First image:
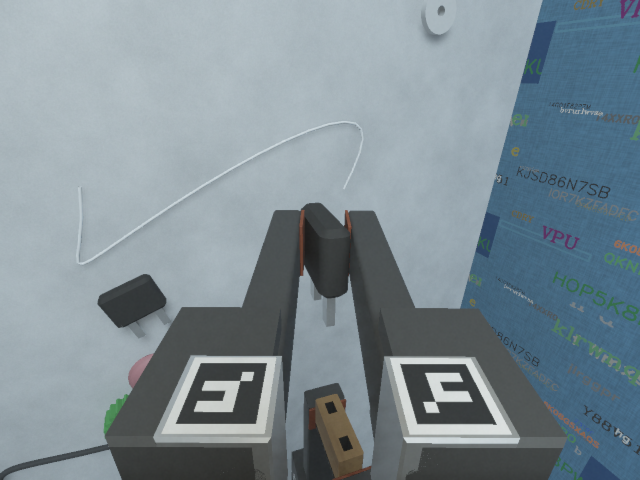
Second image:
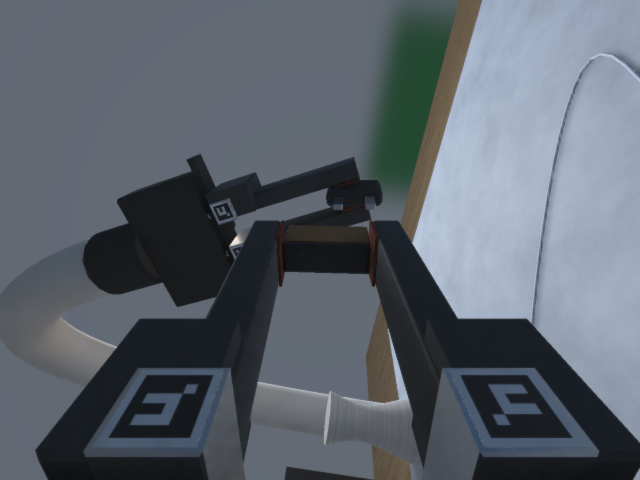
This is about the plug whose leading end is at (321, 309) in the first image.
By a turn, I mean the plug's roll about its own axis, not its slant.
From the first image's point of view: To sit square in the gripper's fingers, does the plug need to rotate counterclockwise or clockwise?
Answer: clockwise
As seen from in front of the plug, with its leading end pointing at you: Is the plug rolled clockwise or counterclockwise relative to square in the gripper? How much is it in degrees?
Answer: clockwise, 16°
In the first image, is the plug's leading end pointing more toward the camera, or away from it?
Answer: away
